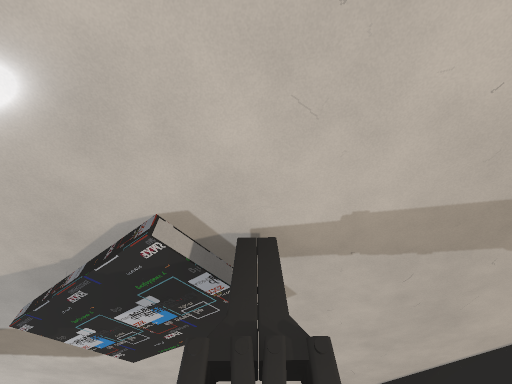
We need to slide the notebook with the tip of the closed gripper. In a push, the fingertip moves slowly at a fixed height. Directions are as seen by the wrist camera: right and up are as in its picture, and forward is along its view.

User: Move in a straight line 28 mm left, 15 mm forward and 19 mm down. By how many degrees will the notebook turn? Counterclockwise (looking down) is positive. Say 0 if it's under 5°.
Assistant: 0

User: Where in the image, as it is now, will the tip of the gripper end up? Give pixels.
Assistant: (208, 278)

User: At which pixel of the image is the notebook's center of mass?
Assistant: (141, 310)

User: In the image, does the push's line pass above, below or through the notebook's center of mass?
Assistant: Through it
